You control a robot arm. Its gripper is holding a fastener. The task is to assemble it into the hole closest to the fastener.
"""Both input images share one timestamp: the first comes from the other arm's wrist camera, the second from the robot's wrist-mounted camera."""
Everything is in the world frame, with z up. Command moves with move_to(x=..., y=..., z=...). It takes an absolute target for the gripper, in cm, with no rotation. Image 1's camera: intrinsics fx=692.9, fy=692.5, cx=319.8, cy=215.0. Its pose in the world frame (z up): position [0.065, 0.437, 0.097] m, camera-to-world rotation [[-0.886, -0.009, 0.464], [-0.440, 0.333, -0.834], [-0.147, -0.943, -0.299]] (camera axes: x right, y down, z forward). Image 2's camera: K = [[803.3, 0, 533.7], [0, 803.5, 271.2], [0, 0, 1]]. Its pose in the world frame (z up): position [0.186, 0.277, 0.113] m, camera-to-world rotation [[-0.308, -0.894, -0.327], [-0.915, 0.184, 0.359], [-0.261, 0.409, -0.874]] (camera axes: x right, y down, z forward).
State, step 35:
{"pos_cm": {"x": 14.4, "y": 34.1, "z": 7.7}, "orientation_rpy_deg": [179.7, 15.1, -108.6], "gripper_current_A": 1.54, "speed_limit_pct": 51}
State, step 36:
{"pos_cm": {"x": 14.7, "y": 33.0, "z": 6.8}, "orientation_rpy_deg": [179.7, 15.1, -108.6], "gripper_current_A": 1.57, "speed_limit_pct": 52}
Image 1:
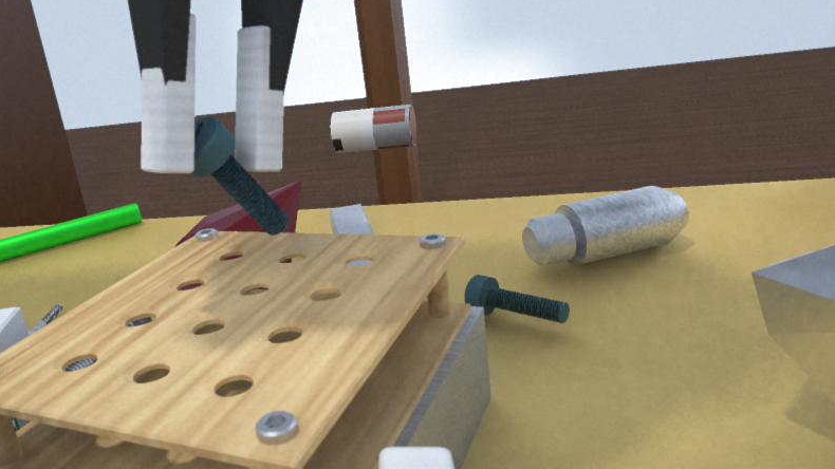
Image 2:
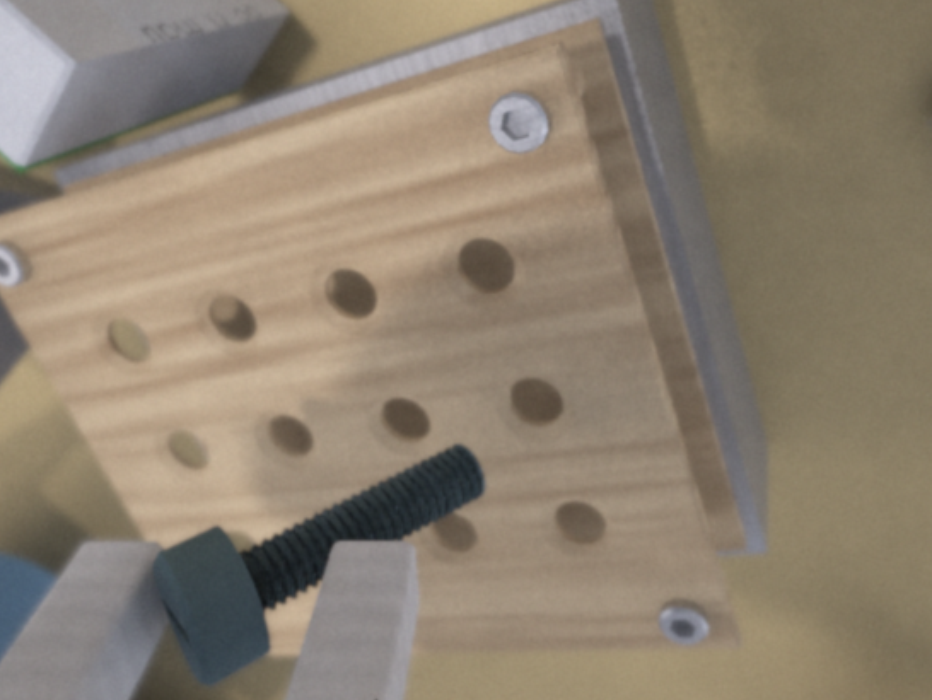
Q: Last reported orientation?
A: [179.7, 15.1, -108.6]

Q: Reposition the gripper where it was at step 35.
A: move_to(x=14.4, y=34.1, z=7.7)

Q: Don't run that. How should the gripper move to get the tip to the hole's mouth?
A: move_to(x=14.8, y=32.5, z=5.9)

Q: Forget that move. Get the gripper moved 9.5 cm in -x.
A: move_to(x=5.2, y=33.0, z=6.8)
